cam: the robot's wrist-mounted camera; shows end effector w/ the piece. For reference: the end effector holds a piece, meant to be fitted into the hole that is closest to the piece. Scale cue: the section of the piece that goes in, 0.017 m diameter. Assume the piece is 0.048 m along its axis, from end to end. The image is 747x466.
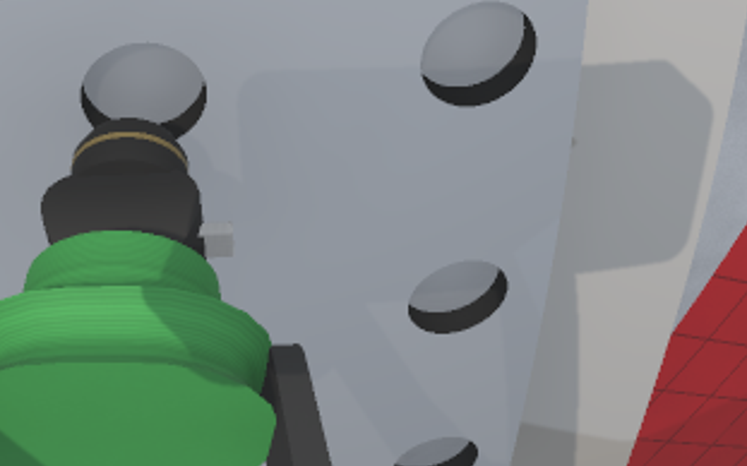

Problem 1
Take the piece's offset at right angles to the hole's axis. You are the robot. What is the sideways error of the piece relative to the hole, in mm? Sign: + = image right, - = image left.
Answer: -2.1 mm
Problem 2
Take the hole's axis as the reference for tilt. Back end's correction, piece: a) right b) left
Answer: a
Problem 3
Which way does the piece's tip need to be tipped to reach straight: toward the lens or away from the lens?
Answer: Away from the lens, by 10°.
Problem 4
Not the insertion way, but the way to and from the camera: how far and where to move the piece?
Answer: 4.6 mm closer to the camera
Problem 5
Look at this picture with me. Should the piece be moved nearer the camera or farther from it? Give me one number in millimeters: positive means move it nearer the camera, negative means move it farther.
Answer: +4.6 mm
